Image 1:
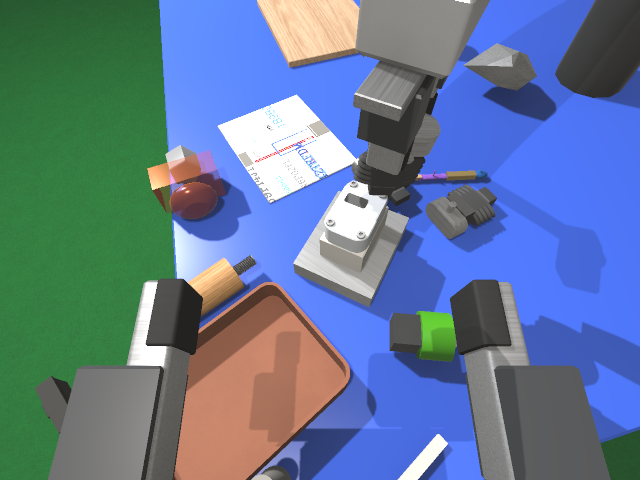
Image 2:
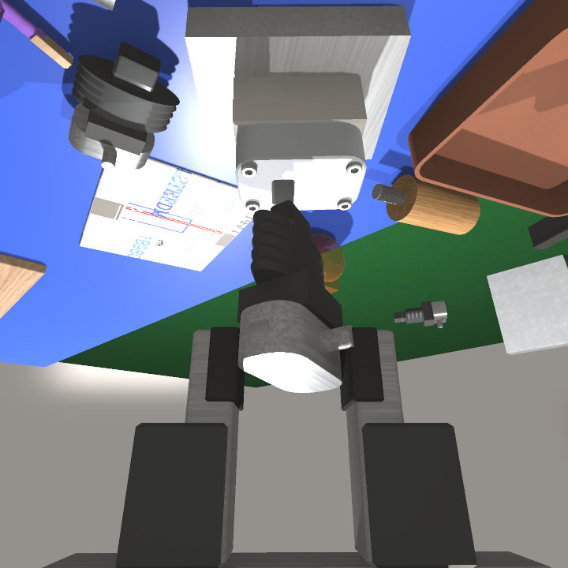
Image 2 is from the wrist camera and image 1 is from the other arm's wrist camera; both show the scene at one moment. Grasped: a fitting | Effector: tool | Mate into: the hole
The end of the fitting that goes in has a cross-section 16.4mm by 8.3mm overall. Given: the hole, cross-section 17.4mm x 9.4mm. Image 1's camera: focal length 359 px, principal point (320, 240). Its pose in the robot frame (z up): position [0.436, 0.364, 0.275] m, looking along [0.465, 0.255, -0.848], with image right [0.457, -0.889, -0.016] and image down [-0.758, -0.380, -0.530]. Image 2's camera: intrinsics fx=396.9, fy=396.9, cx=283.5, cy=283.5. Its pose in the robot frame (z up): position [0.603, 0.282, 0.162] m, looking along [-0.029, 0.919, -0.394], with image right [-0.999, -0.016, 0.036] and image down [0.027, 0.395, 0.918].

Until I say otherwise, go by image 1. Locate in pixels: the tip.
(379, 190)
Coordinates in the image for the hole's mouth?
(356, 200)
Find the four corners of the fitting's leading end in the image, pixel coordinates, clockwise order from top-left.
(367, 185), (389, 186), (391, 195), (369, 195)
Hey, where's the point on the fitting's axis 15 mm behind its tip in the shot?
(385, 176)
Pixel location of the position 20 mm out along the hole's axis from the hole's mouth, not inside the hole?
(358, 183)
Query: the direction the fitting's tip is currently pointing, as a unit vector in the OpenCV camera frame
[-0.12, 0.50, 0.86]
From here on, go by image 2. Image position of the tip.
(290, 215)
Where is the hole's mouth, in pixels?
(283, 192)
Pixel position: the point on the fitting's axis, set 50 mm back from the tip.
(292, 346)
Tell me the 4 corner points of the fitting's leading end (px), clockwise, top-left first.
(270, 206), (290, 199), (310, 224), (291, 231)
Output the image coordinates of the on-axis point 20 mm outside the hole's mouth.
(284, 234)
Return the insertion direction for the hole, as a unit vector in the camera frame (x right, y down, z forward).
[-0.04, -0.92, 0.39]
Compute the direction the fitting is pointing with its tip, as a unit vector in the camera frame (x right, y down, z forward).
[0.00, -0.86, 0.51]
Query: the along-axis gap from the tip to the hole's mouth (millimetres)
22.2 mm
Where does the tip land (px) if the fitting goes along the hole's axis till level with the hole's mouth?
(288, 166)
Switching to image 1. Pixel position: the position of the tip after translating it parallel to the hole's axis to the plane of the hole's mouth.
(375, 210)
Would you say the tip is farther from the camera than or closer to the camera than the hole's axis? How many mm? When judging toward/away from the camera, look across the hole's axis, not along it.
Closer, 6.4 mm
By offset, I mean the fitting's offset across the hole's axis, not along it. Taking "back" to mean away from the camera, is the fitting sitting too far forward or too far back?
too far forward
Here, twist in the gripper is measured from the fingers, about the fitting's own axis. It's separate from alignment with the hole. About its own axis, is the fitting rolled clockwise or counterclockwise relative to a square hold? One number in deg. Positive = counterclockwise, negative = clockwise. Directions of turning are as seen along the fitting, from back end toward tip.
31
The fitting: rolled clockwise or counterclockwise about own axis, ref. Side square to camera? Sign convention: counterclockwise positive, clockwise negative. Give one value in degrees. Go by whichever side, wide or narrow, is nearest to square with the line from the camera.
26
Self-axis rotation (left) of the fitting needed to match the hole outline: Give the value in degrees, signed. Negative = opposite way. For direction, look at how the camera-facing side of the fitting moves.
31
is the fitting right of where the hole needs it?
yes
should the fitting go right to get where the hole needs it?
no
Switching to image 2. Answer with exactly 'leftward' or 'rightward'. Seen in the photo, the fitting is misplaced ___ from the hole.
rightward
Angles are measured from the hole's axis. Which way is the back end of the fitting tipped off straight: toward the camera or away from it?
The back end is tipped toward the camera.
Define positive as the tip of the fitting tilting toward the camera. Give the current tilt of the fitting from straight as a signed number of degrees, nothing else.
-8
